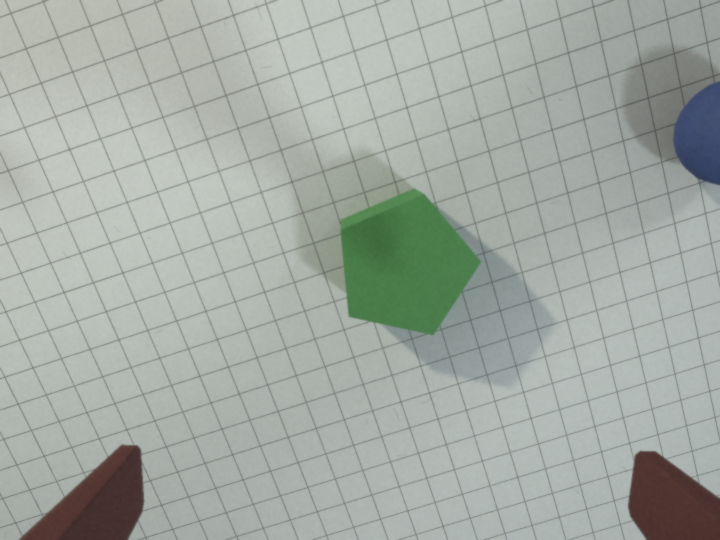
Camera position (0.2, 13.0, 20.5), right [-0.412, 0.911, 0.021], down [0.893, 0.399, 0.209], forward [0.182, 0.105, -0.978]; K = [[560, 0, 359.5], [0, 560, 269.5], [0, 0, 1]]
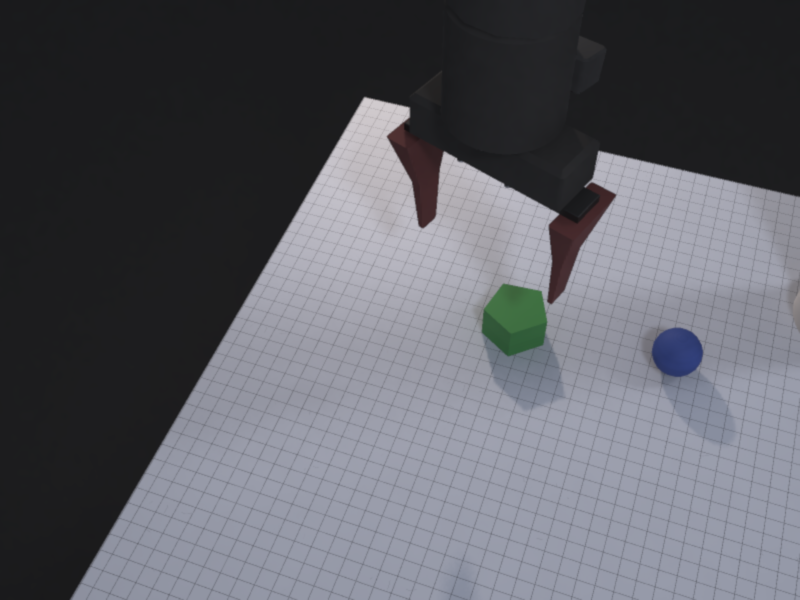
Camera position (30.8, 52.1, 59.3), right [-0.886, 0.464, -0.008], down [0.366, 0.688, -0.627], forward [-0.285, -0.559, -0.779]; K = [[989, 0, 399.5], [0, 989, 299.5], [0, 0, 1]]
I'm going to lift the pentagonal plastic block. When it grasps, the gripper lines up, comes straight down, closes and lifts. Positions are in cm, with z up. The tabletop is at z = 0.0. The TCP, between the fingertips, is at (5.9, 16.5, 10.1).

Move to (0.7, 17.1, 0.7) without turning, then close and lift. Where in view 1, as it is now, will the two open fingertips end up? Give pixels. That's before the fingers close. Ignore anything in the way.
(305, 209) and (588, 215)

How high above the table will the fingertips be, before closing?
0.7 cm

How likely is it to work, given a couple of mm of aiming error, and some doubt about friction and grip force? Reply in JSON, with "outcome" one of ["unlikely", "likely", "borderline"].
{"outcome": "likely"}
